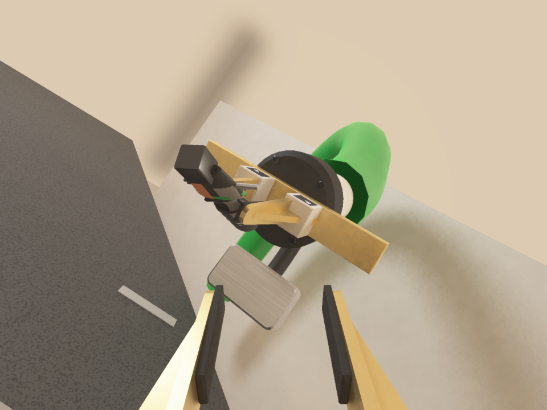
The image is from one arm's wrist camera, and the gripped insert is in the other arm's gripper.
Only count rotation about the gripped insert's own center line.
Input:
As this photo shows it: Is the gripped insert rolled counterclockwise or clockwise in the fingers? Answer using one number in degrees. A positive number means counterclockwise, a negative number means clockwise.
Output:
+25
